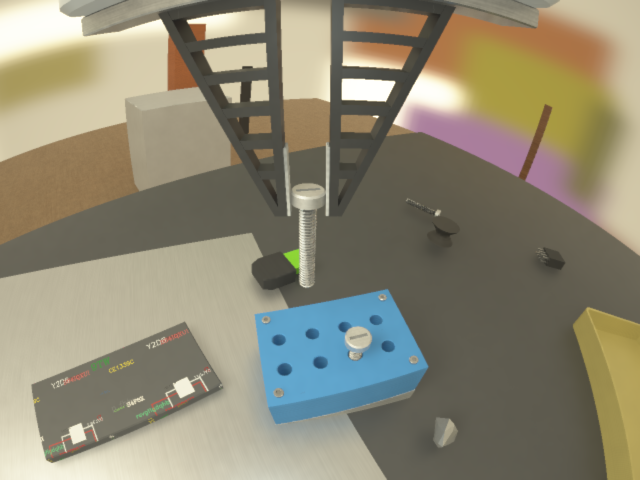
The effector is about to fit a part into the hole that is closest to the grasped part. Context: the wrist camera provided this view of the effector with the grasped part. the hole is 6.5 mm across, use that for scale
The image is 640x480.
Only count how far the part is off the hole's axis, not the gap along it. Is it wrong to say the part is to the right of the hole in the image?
Yes

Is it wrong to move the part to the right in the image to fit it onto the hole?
No

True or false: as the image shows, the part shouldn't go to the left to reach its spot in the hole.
True

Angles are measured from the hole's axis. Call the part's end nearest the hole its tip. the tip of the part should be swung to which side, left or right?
right

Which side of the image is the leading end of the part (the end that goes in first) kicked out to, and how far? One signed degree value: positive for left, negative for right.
2°

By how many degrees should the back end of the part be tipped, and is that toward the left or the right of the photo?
2°, toward the left.

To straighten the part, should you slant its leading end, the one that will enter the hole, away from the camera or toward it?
away

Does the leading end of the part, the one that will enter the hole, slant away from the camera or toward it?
toward

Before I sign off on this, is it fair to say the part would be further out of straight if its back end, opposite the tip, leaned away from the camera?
Yes
